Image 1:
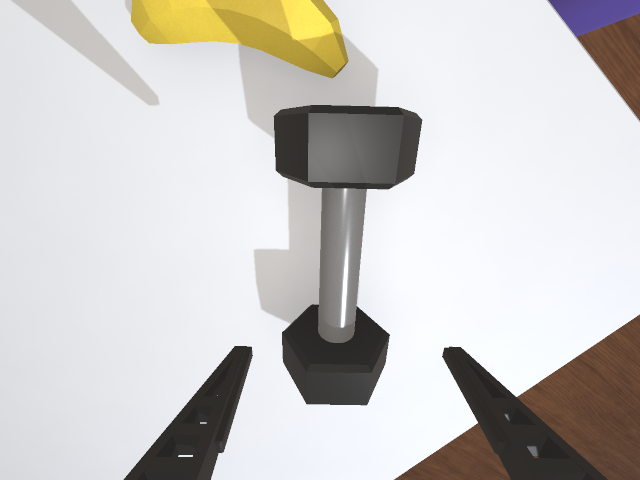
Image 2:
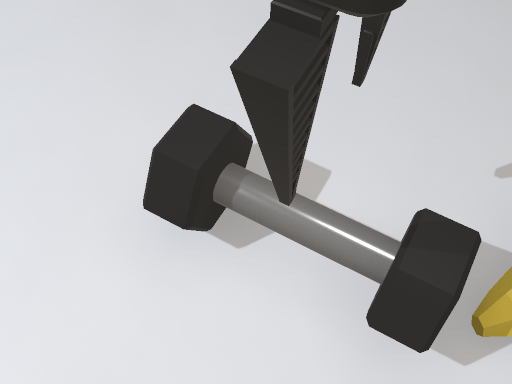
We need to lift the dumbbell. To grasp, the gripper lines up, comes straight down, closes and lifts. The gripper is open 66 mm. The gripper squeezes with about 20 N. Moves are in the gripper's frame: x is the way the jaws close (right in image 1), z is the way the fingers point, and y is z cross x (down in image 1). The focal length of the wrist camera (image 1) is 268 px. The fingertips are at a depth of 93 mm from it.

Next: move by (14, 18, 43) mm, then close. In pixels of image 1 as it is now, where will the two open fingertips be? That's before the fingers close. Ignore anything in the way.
(300, 316) and (427, 316)

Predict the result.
The fingers miss it, and close on air.

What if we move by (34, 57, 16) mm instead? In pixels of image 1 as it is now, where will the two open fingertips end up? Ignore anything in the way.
(340, 418) and (477, 419)
